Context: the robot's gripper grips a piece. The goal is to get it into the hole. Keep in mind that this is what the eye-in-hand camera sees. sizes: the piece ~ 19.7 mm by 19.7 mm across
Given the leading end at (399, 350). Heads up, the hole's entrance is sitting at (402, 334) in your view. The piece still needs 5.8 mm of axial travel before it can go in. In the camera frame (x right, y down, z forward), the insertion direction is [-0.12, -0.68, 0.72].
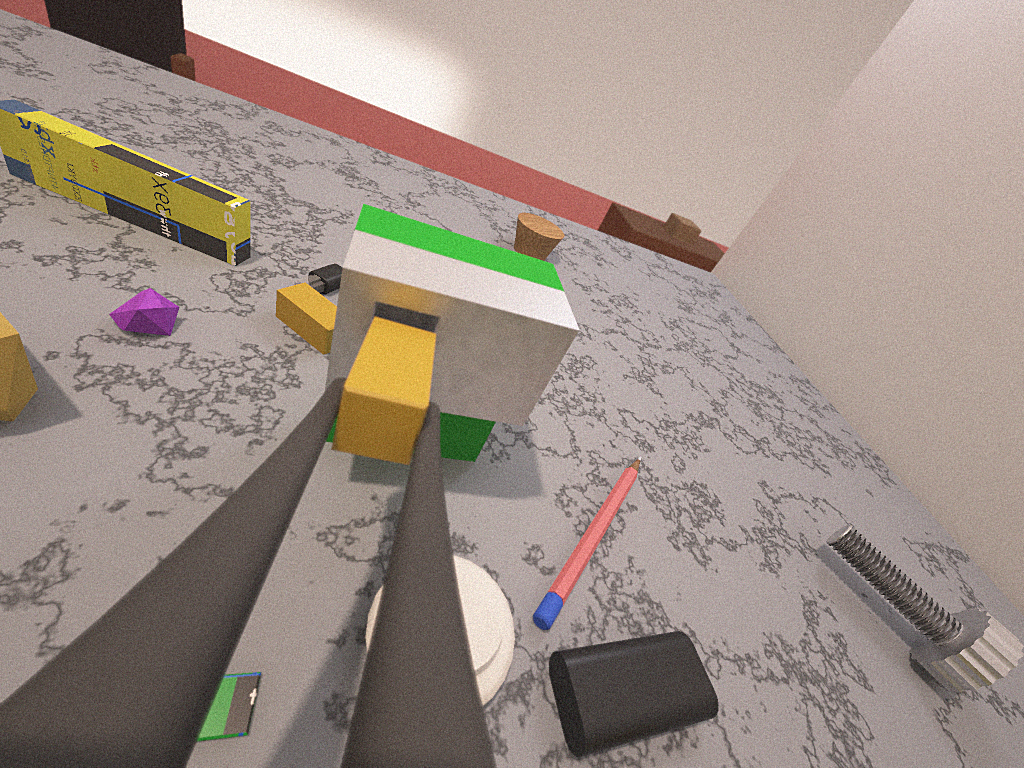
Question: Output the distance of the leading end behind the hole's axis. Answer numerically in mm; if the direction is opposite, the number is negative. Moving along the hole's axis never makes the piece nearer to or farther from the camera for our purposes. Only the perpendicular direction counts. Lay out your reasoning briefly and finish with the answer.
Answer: Leading end at (399, 350), hole at (402, 334)
Gap along the axis ≈ 5.8 mm
Pushed straight in, it lands at (400, 340)
Its miss has a component of 5.4 px away from the viewer
Scale that way ≈ 2.34 px/mm
Offset = 5.4 / 2.34 = 2.3 mm
So: 2.3

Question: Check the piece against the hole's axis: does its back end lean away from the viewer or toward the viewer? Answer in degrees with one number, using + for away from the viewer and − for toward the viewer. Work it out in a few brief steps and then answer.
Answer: Leading end at (399, 350)
30 mm back along its center line: (386, 399)
If it were straight, that would be at (392, 417)
The difference has a component of 15.3 px toward the viewer
At about 2.49 px/mm, that's 15.3 / 2.49 = 6.1 mm
Its back end leans asin(6.1 / 30) = 12° that way, so its leading end points away from the viewer
So: -12
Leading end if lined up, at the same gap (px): (400, 345)
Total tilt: 12°
